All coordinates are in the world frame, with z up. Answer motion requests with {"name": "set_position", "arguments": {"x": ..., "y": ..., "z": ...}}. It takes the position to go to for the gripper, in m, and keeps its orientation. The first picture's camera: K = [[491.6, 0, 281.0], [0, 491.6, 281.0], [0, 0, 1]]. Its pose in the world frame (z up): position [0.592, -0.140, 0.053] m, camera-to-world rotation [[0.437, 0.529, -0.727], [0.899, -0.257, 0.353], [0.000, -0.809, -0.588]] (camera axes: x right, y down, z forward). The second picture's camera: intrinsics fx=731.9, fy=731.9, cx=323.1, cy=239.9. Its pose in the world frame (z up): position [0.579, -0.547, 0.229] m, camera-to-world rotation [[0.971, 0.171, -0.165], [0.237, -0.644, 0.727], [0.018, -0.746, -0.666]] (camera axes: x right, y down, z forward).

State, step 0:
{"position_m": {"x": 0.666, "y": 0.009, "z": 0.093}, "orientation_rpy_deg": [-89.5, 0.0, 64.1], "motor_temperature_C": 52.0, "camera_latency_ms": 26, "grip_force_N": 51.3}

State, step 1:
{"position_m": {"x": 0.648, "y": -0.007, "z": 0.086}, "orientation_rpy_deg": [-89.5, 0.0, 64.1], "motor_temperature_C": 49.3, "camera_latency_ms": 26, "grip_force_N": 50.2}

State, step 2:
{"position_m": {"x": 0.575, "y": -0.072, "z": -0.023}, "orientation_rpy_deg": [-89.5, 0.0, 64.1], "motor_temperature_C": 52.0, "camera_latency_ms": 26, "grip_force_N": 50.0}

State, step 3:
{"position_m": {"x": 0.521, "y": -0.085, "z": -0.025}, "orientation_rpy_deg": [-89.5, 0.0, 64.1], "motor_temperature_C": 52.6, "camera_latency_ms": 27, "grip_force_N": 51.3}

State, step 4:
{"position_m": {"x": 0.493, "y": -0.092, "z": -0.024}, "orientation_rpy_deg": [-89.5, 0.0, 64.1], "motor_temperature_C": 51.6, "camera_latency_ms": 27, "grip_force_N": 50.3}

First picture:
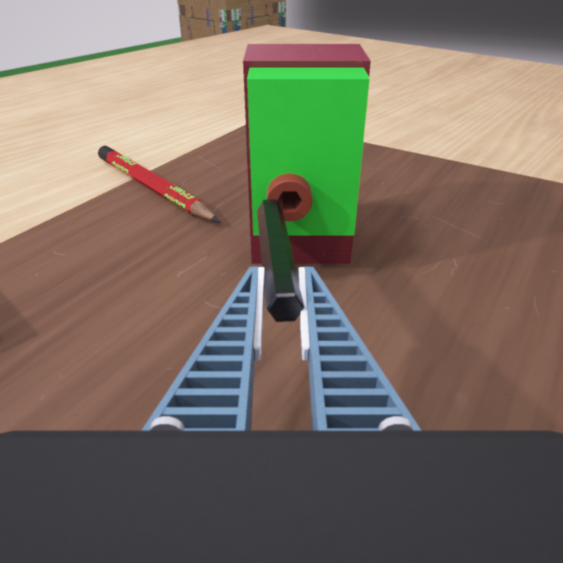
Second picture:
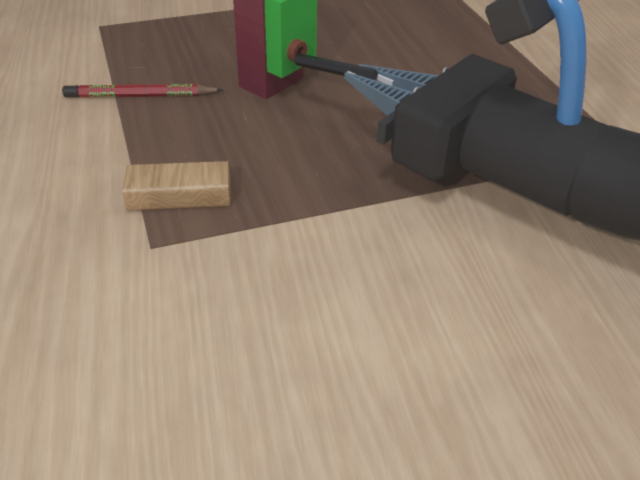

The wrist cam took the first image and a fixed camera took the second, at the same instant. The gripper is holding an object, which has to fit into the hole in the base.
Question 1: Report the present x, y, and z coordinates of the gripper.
{"x": 0.493, "y": -0.092, "z": -0.024}
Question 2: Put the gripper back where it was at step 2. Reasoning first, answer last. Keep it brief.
Now at {"x": 0.493, "y": -0.092, "z": -0.024}
Move by {"x": 0.082, "y": 0.020, "z": 0.001}
x: 0.493 + 0.082 = 0.575
y: -0.092 + 0.020 = -0.072
z: -0.024 + 0.001 = -0.023
Answer: {"name": "set_position", "arguments": {"x": 0.575, "y": -0.072, "z": -0.023}}
